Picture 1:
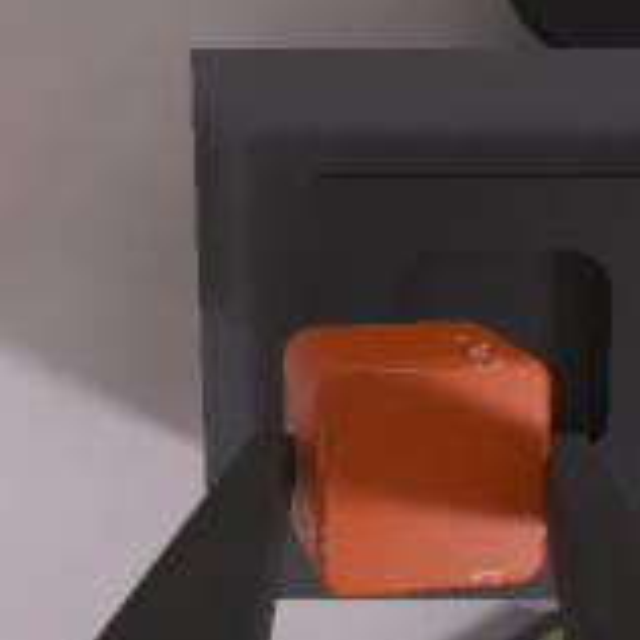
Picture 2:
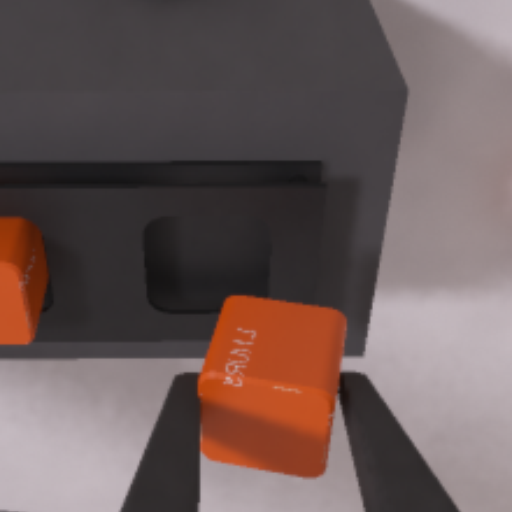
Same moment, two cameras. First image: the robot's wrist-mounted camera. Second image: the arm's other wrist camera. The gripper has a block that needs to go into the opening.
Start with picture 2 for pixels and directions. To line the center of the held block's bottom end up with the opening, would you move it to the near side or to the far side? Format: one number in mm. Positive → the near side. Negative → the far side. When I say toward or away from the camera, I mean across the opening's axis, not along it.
-2.2

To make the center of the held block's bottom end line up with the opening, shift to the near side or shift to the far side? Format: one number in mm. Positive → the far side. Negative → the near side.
2.2

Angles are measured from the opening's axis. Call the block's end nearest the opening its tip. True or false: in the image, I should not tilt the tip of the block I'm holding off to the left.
False

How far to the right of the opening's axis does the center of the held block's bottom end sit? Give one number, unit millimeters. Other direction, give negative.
16.6

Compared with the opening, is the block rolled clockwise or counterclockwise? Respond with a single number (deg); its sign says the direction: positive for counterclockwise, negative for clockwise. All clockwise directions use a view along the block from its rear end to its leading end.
0.0
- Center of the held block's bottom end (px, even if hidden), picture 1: [388, 425]
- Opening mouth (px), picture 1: [503, 356]
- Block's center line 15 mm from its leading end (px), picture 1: [415, 456]
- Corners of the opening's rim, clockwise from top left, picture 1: [396, 249], [613, 249], [607, 459], [397, 459]
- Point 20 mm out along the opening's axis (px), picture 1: [512, 382]
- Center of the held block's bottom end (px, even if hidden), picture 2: [282, 344]
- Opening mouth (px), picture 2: [207, 267]
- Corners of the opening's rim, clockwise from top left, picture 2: [141, 216], [272, 215], [267, 313], [148, 313]
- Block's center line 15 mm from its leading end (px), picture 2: [271, 394]
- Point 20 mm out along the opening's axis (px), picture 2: [207, 320]
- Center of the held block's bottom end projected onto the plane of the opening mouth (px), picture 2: [273, 256]
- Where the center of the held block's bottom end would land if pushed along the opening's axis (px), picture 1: [392, 378]

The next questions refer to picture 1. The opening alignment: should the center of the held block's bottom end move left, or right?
Right

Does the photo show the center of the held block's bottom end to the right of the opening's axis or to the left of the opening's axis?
Left

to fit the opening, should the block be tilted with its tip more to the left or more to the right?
right

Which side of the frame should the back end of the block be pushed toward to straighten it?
Left
